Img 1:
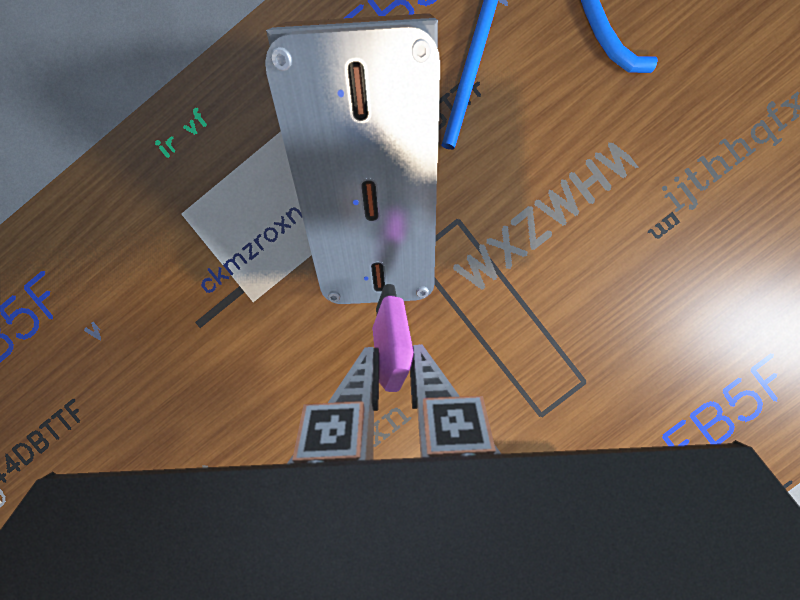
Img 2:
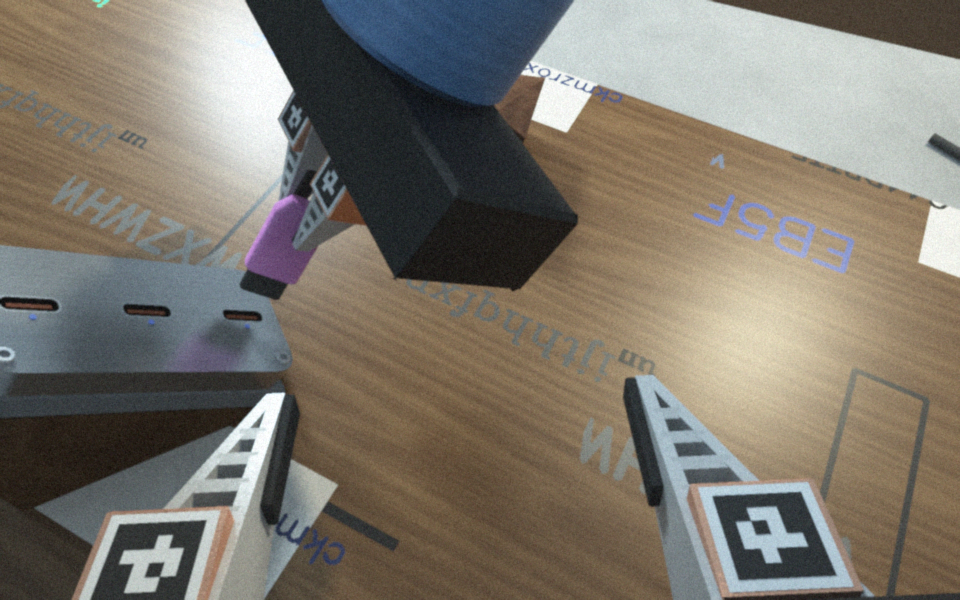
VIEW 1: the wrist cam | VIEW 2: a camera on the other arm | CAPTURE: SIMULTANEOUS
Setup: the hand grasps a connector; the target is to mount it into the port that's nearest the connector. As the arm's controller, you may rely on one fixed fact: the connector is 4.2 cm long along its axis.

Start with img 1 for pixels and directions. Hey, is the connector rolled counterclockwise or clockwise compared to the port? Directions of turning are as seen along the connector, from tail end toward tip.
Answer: clockwise
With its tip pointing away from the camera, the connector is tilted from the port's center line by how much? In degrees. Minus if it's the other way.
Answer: -0.1
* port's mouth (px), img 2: (242, 315)
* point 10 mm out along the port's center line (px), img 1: (377, 292)
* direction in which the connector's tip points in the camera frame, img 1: [-0.12, -0.66, 0.74]
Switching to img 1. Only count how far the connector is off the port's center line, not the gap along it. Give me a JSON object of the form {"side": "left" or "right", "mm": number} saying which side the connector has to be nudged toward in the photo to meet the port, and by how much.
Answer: {"side": "left", "mm": 3.1}
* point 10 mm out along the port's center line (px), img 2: (254, 298)
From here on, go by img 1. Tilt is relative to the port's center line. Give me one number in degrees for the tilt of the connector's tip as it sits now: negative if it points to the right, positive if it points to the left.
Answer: +5.5°
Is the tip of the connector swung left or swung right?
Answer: It's swung left.
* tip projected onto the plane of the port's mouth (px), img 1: (385, 282)
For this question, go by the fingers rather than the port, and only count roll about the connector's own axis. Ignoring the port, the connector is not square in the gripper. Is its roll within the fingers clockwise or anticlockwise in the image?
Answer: Clockwise
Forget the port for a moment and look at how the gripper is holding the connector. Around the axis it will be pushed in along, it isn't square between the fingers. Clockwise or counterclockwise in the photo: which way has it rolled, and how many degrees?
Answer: clockwise, 20.1 degrees
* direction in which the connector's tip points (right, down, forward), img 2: [-0.54, 0.73, 0.42]
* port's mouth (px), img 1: (378, 277)
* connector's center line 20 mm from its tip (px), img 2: (282, 251)
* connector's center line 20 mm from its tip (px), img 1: (390, 332)
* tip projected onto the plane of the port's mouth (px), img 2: (247, 310)
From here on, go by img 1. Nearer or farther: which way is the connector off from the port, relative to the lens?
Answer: Farther
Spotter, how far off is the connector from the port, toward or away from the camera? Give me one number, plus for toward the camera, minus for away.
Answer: -2.4 mm
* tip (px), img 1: (385, 298)
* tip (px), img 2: (259, 291)
